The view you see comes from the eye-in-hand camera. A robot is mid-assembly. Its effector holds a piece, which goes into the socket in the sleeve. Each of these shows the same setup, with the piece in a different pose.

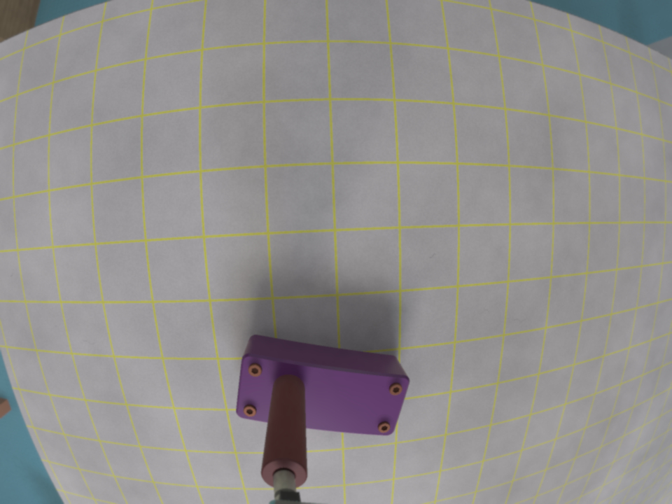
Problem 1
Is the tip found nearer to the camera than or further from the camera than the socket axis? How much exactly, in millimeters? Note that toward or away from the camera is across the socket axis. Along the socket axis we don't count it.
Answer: nearer, 1.5 mm
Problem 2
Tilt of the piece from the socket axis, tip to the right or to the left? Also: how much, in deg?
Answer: left, 5 degrees
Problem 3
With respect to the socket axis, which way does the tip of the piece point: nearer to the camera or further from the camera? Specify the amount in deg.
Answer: further, 1 degree
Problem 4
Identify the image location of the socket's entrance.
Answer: (284, 475)
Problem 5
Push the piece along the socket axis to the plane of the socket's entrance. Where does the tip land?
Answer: (284, 471)

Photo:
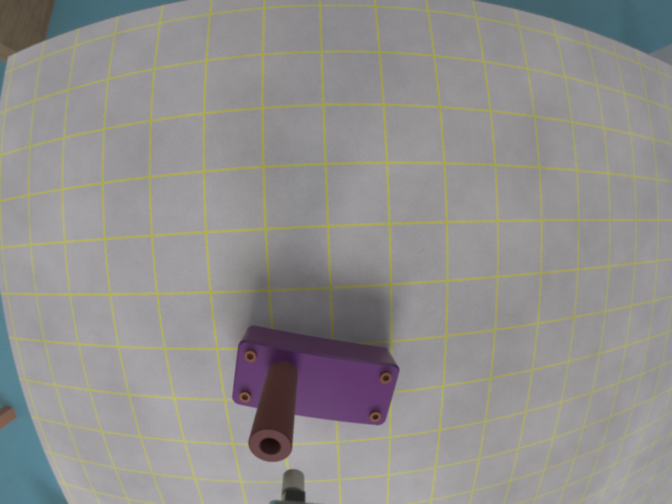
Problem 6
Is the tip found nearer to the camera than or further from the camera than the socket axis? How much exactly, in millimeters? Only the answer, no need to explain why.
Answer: further, 1.8 mm
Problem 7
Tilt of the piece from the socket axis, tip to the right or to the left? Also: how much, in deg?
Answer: left, 1 degree
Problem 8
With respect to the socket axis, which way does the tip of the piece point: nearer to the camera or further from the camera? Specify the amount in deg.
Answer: nearer, 2 degrees
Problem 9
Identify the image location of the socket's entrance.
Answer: (270, 446)
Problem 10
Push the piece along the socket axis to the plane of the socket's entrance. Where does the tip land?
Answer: (294, 454)

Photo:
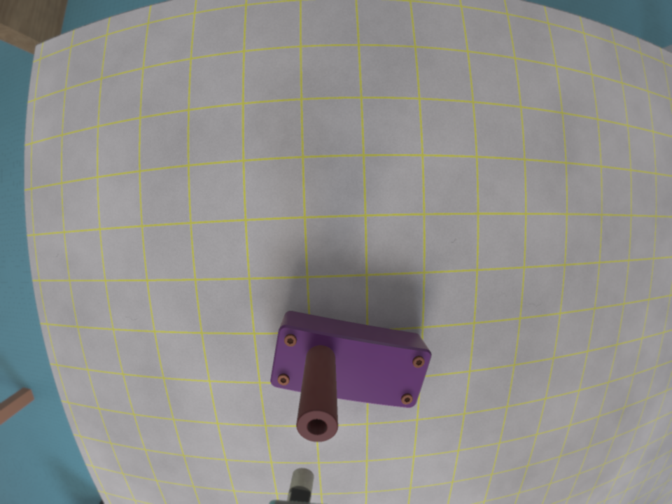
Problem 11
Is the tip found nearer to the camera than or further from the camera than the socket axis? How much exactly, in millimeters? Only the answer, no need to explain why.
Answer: further, 3.5 mm
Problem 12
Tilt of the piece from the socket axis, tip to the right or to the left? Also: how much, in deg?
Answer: right, 3 degrees
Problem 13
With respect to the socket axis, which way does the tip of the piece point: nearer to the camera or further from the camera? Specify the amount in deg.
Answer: 0 degrees
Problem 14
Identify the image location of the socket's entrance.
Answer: (317, 427)
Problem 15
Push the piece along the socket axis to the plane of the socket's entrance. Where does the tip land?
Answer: (306, 435)

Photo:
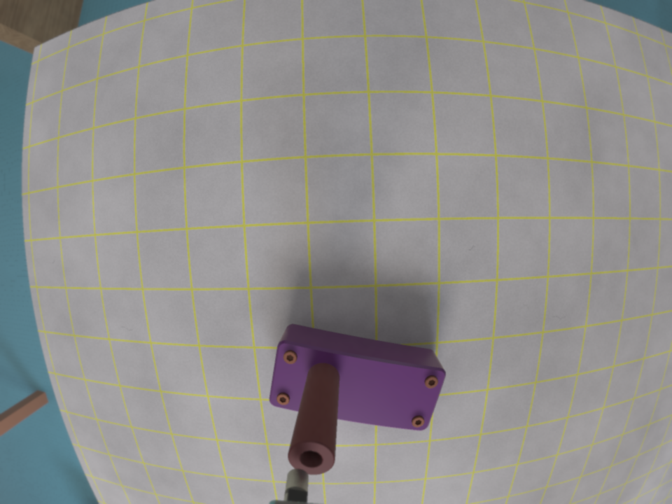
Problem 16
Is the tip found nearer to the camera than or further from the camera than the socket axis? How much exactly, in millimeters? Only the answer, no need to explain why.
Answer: further, 3.6 mm
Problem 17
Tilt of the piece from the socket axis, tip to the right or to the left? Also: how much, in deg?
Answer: left, 3 degrees
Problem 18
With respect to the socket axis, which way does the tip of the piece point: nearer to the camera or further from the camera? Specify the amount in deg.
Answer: 0 degrees
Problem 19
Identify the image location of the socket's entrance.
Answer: (311, 459)
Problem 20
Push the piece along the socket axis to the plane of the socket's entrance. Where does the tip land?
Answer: (299, 467)

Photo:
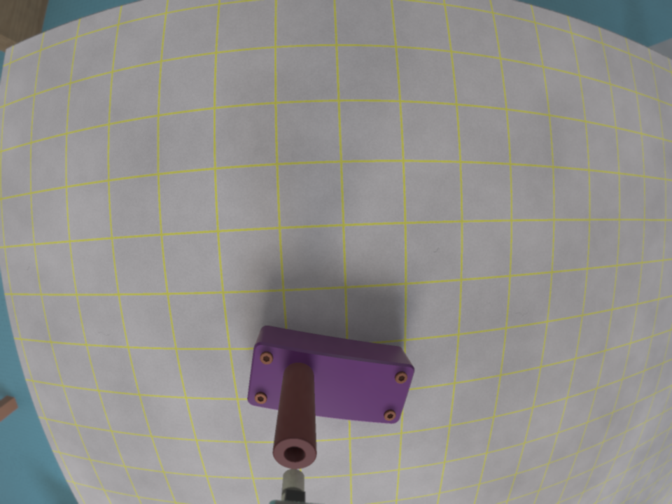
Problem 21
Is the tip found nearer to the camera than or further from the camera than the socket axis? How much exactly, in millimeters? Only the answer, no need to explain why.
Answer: 0.0 mm
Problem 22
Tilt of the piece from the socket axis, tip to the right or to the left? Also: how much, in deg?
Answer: 0 degrees
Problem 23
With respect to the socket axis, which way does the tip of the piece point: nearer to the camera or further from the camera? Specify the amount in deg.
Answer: 0 degrees
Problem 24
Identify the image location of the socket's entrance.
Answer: (294, 454)
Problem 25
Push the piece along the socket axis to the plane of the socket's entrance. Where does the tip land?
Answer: (294, 454)
